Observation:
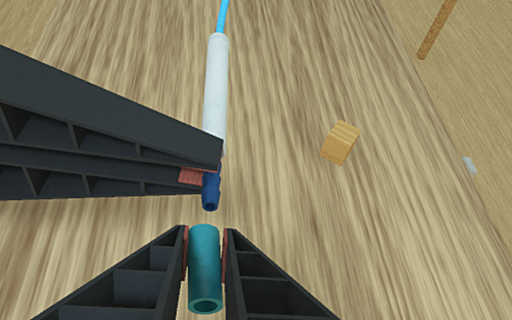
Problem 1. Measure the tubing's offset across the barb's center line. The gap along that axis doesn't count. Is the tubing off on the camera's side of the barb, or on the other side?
the other side
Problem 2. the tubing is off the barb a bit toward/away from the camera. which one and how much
away, 1 mm
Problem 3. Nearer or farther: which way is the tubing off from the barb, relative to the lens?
Farther
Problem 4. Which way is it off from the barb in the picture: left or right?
Left
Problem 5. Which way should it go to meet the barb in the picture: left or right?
Right
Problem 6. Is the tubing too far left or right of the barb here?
left
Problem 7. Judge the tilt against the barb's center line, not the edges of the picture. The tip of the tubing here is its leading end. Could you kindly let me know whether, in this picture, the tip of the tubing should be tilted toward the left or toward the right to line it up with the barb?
The tip should be tilted toward the right.
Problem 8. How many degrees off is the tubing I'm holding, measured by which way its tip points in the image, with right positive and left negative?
-4°
